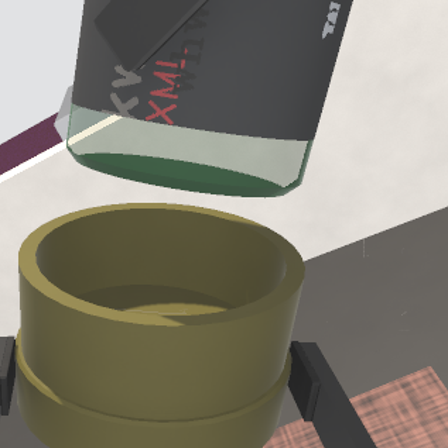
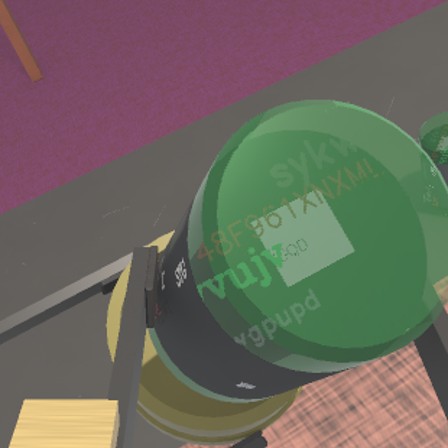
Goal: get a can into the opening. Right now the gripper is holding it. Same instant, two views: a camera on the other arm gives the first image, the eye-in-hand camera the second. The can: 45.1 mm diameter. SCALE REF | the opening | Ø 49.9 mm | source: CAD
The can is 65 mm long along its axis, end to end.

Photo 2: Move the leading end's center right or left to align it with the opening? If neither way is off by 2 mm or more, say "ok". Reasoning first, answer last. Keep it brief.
Leading end at (234, 312), opening at (212, 324)
Gap along the axis ≈ 15.1 mm
Pushed straight in, it lands at (231, 326)
Its miss has a component of 19.2 px right
Scale that way ≈ 3.75 px/mm
Offset = 19.2 / 3.75 = 5.1 mm
So: left
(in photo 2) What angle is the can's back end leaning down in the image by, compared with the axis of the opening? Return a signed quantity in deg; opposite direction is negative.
1
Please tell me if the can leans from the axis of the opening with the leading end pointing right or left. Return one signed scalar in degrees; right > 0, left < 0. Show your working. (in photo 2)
Leading end at (234, 312)
50 mm back along its center line: (306, 251)
If it were straight, that would be at (246, 244)
The difference has a component of 60.2 px right
At about 5.54 px/mm, that's 60.2 / 5.54 = 10.9 mm
Its back end leans asin(10.9 / 50) = 13° that way, so its leading end points left
So: -13
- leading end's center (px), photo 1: (179, 173)
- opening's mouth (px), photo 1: (158, 254)
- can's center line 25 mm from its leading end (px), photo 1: (209, 27)
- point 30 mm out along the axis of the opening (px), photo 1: (173, 96)
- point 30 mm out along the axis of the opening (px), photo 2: (214, 294)
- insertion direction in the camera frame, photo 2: [0.02, 0.20, 0.98]
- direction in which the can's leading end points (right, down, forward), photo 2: [-0.20, 0.17, 0.96]
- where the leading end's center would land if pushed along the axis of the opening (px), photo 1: (172, 246)
